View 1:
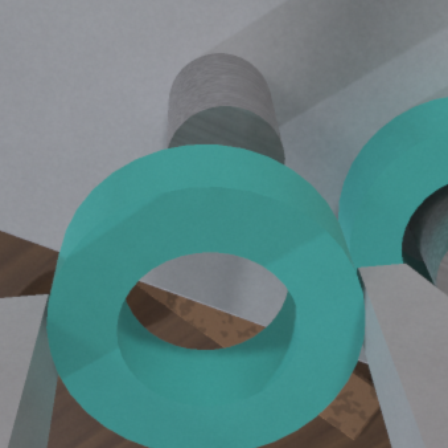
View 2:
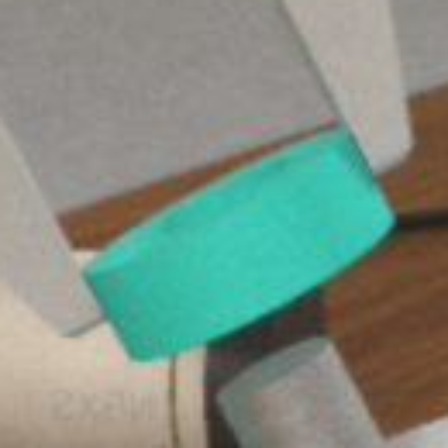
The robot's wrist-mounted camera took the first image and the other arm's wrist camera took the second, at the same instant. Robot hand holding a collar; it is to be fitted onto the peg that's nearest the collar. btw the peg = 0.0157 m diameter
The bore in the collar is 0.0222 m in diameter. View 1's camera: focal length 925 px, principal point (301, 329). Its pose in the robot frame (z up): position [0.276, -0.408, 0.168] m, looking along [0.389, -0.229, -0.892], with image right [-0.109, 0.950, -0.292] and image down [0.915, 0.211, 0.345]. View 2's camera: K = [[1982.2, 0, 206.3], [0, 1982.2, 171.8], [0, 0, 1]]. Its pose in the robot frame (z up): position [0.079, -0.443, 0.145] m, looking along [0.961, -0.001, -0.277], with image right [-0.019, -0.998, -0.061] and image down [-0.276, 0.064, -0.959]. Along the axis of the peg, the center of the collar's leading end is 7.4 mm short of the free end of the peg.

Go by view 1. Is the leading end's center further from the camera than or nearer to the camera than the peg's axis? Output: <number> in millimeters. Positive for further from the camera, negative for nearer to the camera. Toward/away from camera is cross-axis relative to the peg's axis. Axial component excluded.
13
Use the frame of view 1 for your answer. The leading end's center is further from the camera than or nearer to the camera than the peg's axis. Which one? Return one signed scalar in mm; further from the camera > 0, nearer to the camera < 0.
13
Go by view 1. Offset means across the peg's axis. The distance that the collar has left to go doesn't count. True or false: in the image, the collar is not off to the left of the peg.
False
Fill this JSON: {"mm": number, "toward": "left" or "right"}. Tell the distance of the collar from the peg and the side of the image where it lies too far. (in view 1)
{"mm": 4, "toward": "left"}
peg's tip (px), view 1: (226, 163)
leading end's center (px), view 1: (206, 280)
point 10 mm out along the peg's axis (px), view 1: (229, 195)
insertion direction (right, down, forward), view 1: [-0.10, -0.54, 0.84]
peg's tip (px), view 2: (273, 368)
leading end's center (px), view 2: (260, 287)
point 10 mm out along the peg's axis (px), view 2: (235, 296)
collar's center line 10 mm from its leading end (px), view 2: (224, 219)
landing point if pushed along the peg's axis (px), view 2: (287, 337)
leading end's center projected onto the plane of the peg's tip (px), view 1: (205, 254)
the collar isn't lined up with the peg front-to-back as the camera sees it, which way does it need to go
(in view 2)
forward, toward the camera
